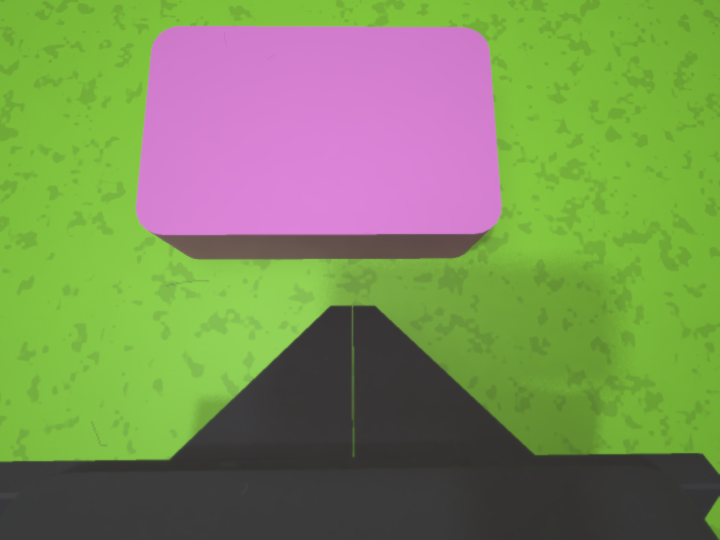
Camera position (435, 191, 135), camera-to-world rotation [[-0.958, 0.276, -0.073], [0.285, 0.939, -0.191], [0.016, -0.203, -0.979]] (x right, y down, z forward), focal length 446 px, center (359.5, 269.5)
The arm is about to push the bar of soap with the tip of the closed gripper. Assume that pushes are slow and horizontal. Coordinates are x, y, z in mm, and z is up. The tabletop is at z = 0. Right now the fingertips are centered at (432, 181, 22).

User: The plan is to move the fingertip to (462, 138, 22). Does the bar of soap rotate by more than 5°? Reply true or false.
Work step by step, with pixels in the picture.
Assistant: The push goes from (352, 323) to (199, 197).
In the picture, it goes mostly left.
The center of mass is at (324, 149). Projected to the push's height, it's at (322, 134).
The push's line passes below the center of mass.
Pushing left, below the center of mass, turns it clockwise.
Answer: true
